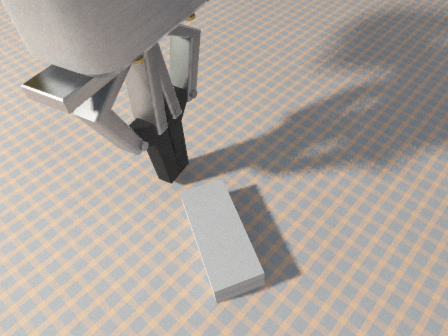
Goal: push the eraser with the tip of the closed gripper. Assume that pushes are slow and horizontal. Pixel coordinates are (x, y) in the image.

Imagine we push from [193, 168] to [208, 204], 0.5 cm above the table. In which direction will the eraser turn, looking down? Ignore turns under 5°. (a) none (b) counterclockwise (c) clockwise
a
